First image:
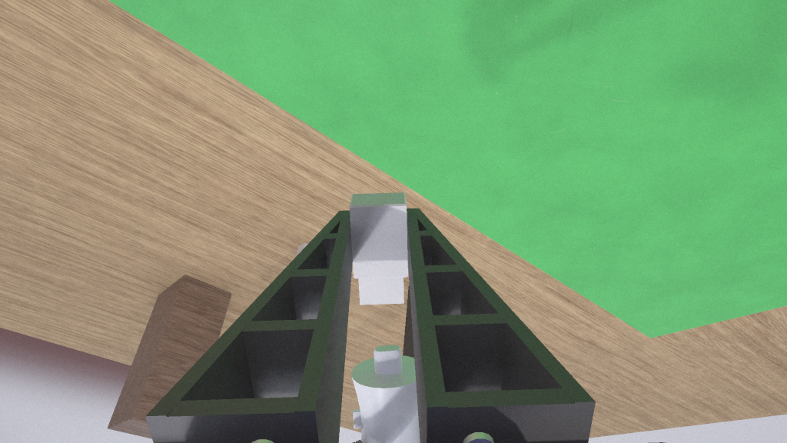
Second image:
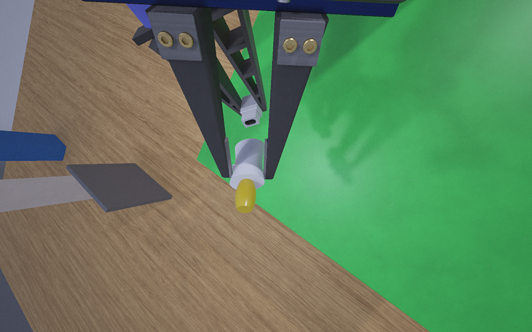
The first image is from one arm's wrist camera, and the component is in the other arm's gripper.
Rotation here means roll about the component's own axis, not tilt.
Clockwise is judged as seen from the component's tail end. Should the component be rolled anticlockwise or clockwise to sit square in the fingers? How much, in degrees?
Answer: Clockwise, 22°
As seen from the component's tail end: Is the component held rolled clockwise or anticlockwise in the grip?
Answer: Anticlockwise
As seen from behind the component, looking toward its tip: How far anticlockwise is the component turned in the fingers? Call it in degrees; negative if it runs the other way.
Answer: 22
